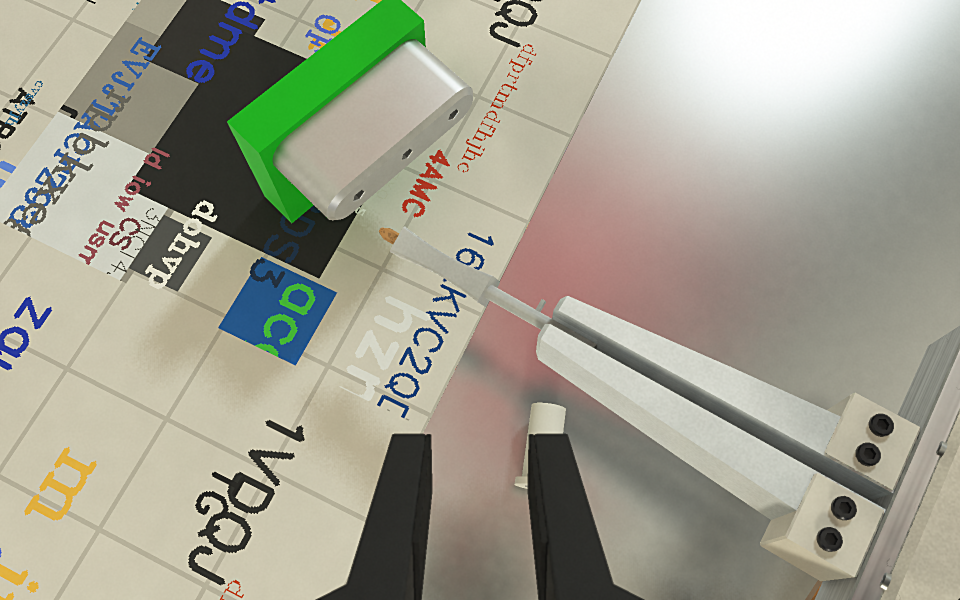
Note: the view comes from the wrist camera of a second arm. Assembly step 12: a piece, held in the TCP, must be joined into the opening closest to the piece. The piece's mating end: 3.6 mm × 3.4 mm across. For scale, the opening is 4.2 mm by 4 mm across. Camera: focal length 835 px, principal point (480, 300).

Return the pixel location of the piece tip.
(380, 230)
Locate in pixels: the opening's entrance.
(359, 195)
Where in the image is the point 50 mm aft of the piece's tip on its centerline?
(532, 316)
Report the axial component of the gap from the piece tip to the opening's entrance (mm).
11 mm
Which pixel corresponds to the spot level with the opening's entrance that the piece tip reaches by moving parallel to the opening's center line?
(353, 204)
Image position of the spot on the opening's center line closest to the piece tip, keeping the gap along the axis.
(386, 221)
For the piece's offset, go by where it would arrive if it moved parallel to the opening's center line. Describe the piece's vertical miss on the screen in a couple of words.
Too far down
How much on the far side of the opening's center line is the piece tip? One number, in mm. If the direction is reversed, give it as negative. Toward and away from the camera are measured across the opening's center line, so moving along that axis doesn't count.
2
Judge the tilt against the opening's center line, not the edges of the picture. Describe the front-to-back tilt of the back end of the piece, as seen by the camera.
Leaning toward the camera
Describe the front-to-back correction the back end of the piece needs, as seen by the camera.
Leaning away from the camera
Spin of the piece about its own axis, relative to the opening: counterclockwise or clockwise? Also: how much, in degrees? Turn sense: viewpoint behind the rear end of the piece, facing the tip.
Can't tell exactly from this view: somewhere between 1 degree clockwise and 36 degrees counterclockwise. I'd look again from closer, or from another side.
